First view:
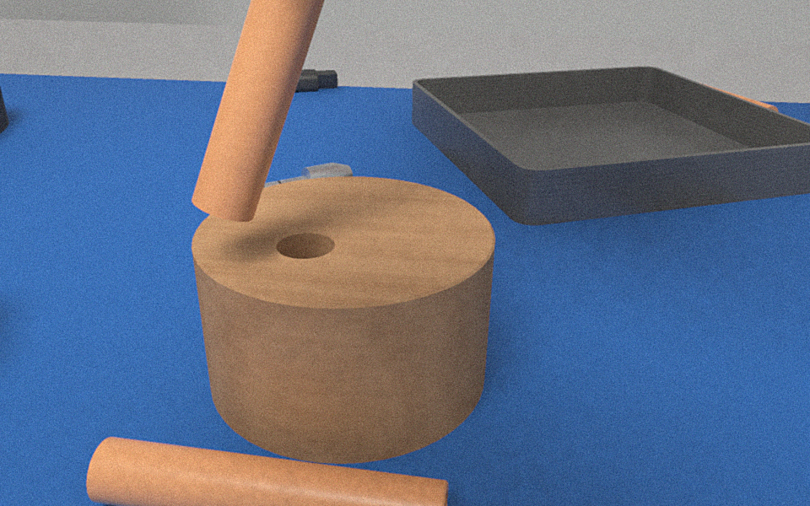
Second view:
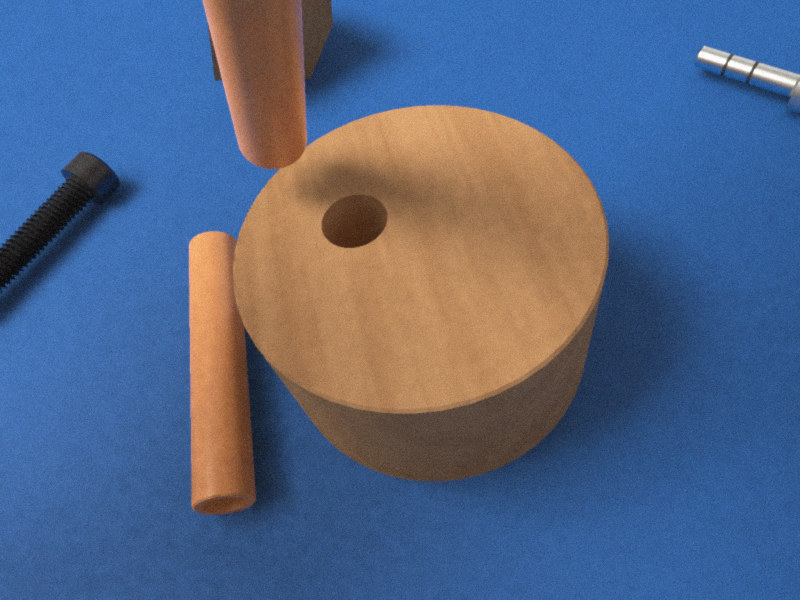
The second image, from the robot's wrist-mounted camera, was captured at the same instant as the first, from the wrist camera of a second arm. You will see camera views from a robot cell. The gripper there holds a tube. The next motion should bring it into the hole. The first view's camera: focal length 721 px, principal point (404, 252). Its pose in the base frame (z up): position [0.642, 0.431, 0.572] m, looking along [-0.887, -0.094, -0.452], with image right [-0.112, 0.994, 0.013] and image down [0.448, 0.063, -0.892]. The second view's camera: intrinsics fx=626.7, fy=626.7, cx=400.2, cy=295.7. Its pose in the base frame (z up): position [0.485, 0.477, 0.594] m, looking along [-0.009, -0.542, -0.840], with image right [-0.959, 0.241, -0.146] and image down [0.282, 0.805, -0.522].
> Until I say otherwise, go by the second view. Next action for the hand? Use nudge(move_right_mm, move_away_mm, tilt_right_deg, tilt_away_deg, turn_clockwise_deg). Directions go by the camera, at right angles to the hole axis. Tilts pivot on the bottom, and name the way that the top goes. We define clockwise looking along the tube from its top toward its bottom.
nudge(9.6, -16.5, -9, 20, 0)
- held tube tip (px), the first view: (223, 208)
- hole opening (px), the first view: (305, 245)
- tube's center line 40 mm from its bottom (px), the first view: (277, 33)
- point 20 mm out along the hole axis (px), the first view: (301, 168)
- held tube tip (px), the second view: (272, 138)
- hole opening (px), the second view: (354, 220)
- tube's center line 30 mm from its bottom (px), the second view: (258, 41)
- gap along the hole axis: 14 mm
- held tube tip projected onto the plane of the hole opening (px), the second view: (292, 183)
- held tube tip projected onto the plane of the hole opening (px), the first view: (229, 262)
